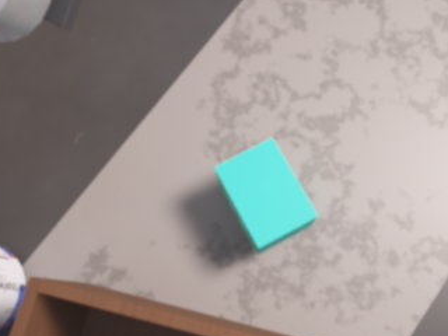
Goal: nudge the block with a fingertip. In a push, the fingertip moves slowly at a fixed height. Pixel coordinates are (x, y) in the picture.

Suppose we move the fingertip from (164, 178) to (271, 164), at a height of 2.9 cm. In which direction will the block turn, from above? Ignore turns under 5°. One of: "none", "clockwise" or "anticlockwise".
clockwise

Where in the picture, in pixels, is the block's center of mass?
(264, 198)

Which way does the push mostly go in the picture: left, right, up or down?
right
